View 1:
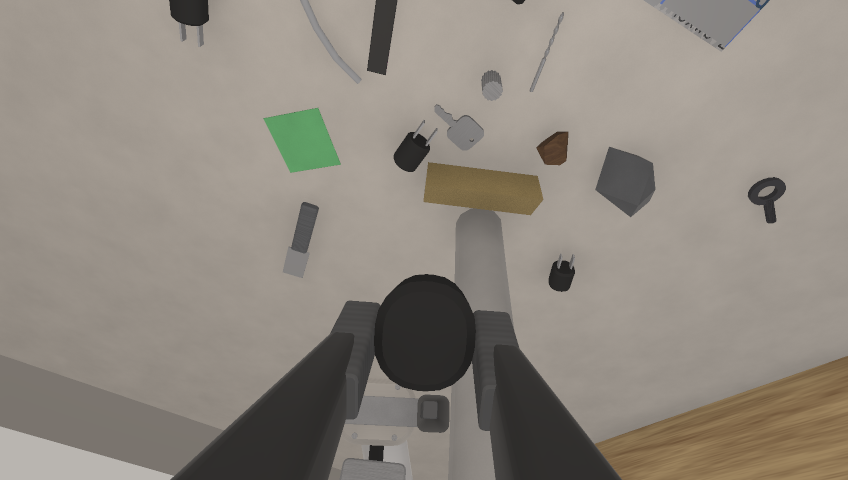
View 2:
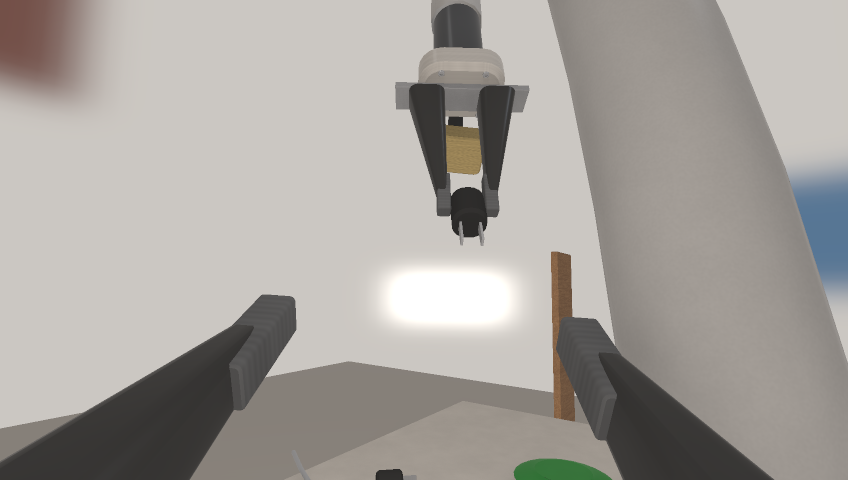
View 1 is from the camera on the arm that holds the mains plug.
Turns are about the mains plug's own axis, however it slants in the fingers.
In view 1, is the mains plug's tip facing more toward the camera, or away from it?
away
